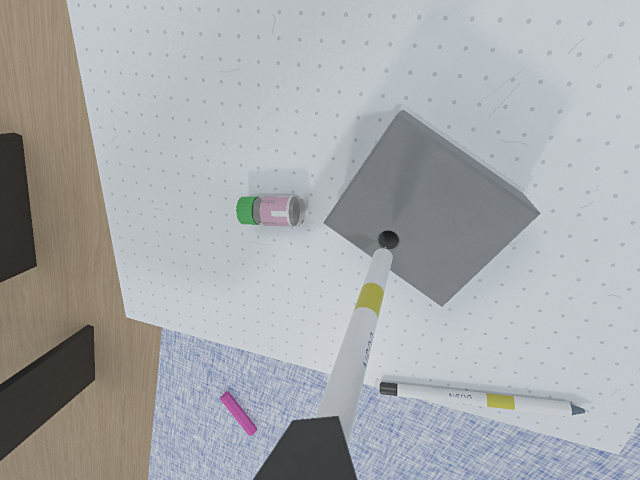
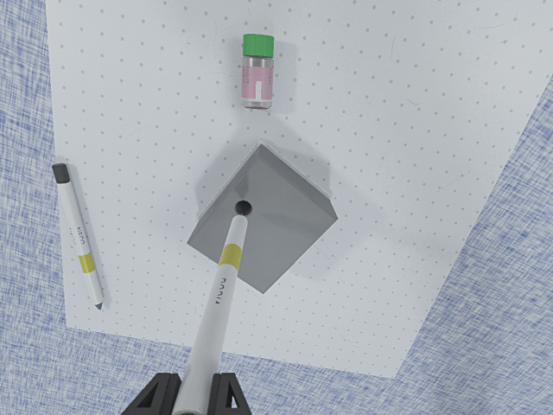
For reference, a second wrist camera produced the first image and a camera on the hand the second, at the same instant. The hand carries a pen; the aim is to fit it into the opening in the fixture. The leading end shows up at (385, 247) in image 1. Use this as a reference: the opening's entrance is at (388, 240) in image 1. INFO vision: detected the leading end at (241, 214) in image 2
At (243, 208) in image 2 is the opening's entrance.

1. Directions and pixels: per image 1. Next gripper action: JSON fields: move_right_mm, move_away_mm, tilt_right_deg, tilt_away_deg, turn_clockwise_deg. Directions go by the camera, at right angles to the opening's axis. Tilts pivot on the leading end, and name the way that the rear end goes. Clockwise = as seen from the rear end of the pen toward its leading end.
{"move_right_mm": 0.3, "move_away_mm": -0.1, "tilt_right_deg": 0, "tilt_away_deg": 0, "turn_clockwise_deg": 0}
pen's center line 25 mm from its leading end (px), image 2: (237, 231)
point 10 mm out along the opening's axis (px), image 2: (241, 214)
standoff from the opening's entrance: 10.0 mm
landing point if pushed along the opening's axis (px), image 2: (243, 208)
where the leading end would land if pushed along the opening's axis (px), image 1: (387, 240)

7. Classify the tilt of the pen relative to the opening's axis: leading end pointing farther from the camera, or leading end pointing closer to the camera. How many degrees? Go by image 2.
0°

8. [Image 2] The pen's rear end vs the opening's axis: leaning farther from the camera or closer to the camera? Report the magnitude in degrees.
0°
